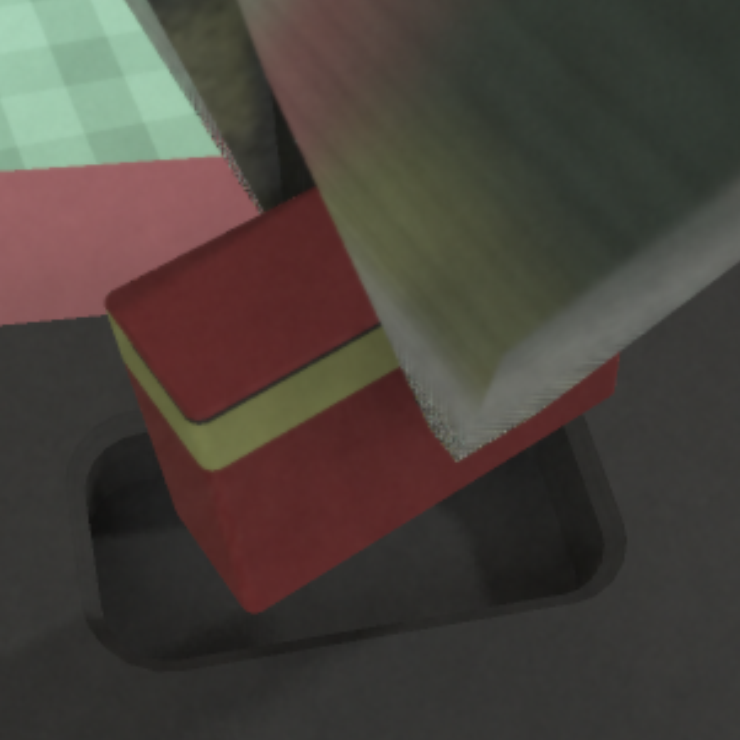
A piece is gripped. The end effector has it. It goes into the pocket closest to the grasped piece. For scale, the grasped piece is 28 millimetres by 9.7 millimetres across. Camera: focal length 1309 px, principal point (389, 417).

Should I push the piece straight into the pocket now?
No. Tilt the piece's top 12° right, pivoting on its lower end. Roll it 20° clockwise, as seen from its top. Then push it straight in.
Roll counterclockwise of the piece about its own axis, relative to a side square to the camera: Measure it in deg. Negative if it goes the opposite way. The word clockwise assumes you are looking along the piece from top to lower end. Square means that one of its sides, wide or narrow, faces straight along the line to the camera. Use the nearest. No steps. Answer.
+31
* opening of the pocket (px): (352, 504)
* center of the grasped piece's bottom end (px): (400, 448)
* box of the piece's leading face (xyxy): [171, 300, 620, 620]
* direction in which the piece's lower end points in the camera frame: [0.05, 0.58, 0.81]
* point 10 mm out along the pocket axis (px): (374, 429)
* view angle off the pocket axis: 29°
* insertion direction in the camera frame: [-0.16, 0.53, 0.83]
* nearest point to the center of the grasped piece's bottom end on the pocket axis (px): (371, 440)
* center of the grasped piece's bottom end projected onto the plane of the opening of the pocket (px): (379, 512)
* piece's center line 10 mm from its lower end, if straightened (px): (429, 359)
